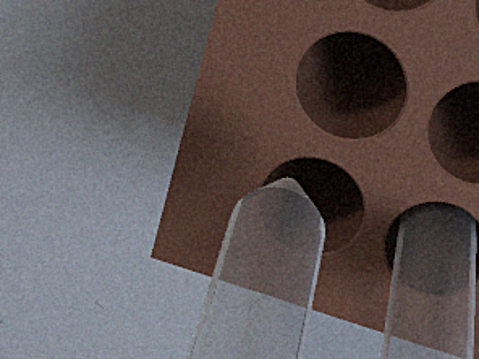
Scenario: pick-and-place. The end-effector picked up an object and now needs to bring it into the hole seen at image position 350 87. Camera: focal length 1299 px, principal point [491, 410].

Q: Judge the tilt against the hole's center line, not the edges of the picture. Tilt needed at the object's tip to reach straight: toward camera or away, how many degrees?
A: Away, 4.8°
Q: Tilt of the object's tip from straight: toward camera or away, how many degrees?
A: Toward, 4.8°
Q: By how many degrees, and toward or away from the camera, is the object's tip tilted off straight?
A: 4.8 degrees, toward the camera.
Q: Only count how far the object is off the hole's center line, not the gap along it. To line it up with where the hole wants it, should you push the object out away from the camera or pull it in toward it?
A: Pull in
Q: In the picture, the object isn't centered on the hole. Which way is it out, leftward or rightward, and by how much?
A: Leftward, 4.5 mm
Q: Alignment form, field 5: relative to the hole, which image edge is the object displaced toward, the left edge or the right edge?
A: Left edge
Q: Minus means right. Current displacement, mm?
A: 4.5 mm
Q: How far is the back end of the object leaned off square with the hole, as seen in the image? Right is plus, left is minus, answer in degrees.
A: 1.8°
